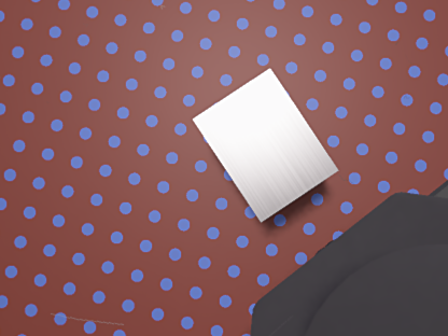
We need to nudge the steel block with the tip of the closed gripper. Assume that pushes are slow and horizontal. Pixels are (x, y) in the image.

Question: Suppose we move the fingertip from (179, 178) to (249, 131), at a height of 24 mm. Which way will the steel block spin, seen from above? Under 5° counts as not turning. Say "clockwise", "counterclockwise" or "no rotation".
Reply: clockwise
